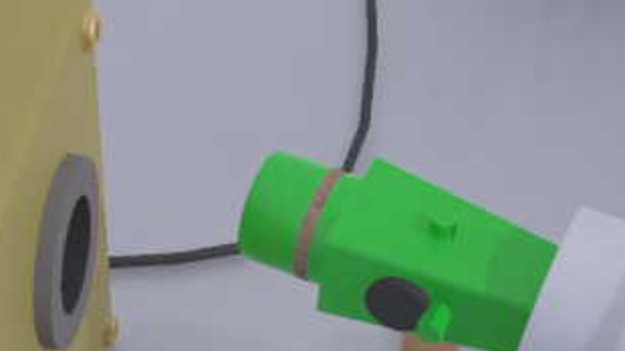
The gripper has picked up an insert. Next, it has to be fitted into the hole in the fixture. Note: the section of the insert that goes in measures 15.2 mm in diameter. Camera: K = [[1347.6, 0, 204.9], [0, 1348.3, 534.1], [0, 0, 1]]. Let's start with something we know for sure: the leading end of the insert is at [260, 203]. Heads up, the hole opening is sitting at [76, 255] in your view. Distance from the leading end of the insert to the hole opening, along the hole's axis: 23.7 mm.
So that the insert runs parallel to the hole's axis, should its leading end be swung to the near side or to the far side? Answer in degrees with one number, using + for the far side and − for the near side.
-11
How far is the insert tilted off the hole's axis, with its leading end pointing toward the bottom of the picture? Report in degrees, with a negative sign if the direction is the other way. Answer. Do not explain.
-11
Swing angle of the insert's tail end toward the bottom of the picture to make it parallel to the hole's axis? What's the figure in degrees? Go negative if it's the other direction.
-11
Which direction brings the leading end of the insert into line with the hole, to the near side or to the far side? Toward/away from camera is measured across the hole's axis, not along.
near side
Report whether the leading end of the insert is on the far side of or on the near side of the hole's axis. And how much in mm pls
far side, 4.1 mm
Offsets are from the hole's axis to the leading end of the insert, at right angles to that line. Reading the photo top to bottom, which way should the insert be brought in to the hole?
Toward the bottom
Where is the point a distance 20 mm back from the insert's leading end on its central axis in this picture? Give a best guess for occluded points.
[395, 252]
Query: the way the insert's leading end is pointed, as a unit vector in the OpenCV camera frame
[-0.89, -0.38, 0.23]
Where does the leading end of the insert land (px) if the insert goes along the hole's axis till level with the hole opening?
[92, 177]
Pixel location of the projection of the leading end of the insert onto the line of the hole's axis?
[245, 282]
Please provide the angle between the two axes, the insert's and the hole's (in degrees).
15°
